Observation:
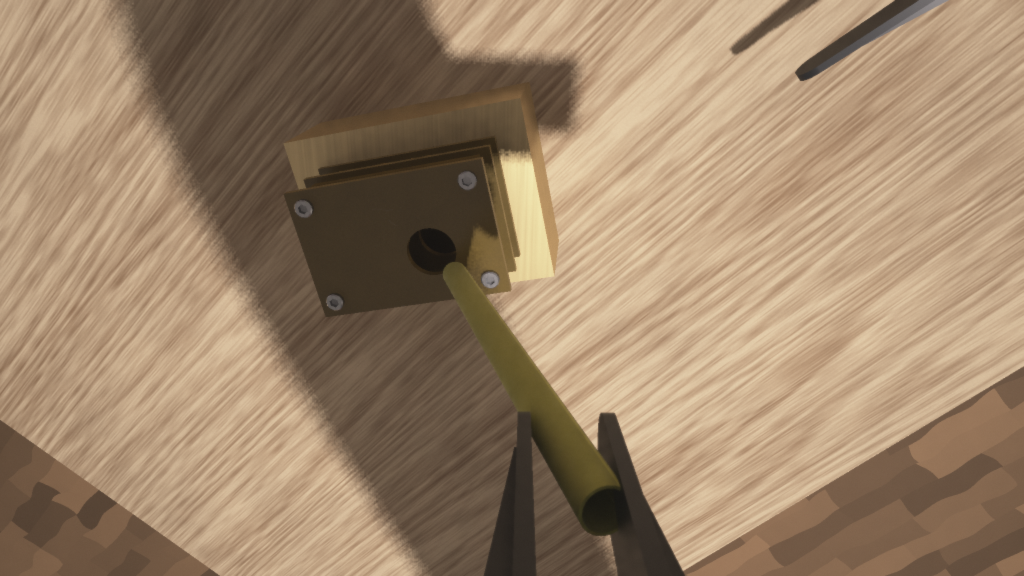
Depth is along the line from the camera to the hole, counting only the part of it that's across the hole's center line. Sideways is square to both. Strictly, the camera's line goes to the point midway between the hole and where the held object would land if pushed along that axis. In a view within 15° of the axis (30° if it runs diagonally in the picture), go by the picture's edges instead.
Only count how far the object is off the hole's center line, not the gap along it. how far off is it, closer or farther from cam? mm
farther, 0.9 mm
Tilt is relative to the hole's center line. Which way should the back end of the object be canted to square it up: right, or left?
It should be canted left.
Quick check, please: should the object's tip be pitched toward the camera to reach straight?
Yes
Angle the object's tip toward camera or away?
toward
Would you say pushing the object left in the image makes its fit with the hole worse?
No
